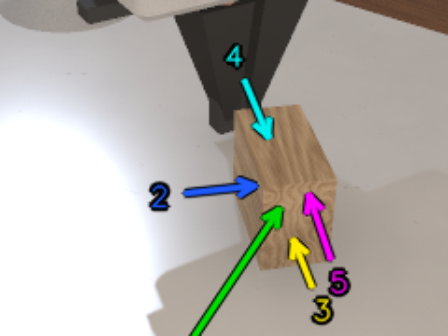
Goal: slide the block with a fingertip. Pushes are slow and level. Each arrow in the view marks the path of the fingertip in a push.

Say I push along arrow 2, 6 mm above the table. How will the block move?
It slides, and turns clockwise by about 40° (seen from above).
